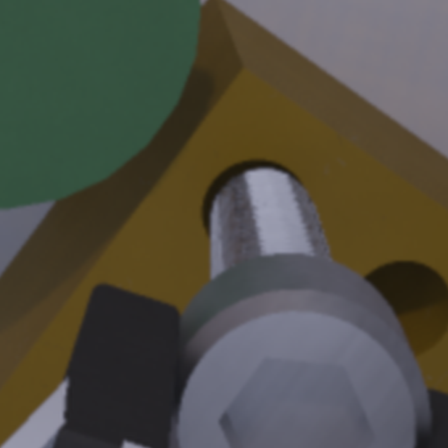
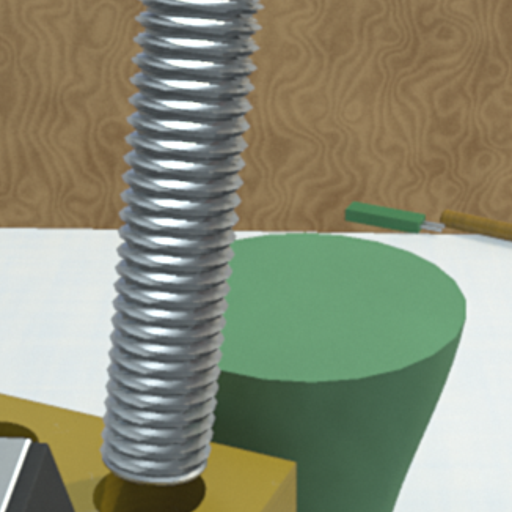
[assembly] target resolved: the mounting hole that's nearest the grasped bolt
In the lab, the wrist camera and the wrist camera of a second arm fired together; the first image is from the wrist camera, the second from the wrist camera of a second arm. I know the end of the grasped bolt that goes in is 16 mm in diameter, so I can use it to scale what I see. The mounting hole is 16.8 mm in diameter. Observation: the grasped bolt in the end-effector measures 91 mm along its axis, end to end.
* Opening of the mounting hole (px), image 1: [255, 211]
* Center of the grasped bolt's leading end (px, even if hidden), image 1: [263, 218]
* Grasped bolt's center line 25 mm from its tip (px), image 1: [269, 257]
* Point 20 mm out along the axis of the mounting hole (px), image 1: [271, 261]
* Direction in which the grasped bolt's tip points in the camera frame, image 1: [0.00, -0.03, 1.00]
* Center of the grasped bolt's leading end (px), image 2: [154, 461]
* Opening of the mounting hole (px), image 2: [149, 492]
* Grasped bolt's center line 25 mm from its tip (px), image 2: [170, 304]
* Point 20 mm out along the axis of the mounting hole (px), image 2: [140, 379]
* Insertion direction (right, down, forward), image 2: [-0.05, 0.86, 0.51]
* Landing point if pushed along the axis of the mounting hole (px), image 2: [157, 493]
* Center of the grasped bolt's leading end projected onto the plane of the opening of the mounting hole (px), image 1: [259, 204]
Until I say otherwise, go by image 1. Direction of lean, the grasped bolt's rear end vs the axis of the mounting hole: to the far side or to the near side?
Near side
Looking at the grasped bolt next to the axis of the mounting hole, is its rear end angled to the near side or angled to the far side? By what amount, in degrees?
10 degrees to the near side
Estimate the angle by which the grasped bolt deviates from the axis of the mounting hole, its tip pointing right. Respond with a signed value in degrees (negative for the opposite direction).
2
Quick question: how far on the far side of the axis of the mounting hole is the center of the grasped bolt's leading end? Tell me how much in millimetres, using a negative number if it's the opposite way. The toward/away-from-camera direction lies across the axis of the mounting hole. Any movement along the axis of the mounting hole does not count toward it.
-0.8
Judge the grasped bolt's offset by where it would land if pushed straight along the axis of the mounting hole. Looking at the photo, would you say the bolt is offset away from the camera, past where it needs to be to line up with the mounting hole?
No
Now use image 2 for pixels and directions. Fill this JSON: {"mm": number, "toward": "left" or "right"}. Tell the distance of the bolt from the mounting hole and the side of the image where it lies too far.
{"mm": 1.1, "toward": "right"}
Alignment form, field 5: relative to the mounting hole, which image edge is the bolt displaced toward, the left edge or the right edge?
Right edge
